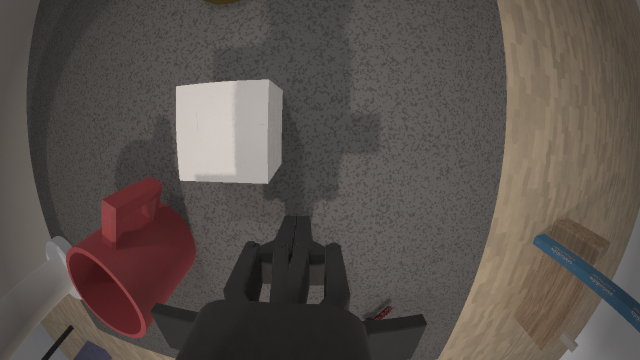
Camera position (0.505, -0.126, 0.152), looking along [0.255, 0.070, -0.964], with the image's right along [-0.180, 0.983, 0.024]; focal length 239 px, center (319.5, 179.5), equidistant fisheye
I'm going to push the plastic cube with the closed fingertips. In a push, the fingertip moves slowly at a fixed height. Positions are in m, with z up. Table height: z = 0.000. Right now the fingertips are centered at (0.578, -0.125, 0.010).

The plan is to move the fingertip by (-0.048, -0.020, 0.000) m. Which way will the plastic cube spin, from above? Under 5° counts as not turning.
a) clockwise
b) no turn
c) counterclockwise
c
